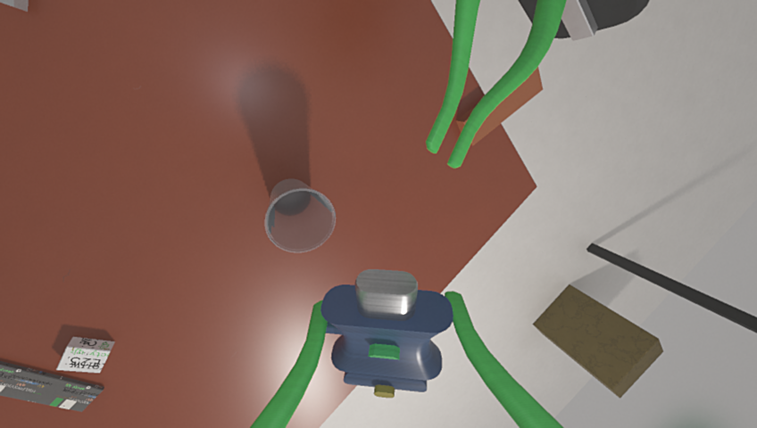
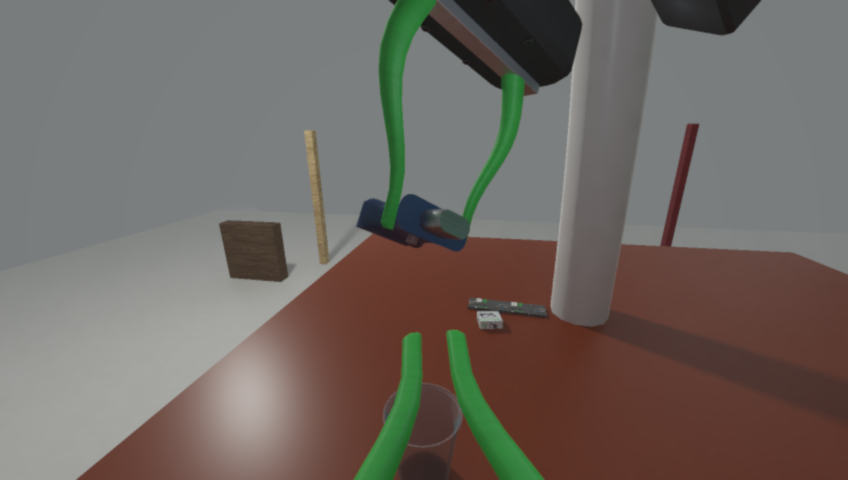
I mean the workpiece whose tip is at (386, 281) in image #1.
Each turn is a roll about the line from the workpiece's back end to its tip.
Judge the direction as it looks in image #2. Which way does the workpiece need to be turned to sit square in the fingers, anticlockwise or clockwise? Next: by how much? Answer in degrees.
Anticlockwise, 8.2°
